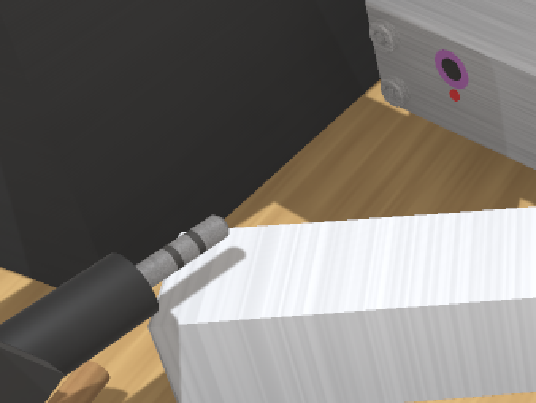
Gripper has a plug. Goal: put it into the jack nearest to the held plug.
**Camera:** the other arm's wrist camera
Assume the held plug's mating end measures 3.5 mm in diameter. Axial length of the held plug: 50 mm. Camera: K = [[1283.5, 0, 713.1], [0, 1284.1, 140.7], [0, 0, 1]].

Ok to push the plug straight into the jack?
Yes. It's lined up and straight, so push it straight in.
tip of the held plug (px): (222, 223)
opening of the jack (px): (451, 69)
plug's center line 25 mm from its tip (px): (55, 335)
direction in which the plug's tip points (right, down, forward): [0.56, -0.50, 0.66]
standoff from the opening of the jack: 44.3 mm
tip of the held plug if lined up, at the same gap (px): (223, 225)
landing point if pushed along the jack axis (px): (451, 68)
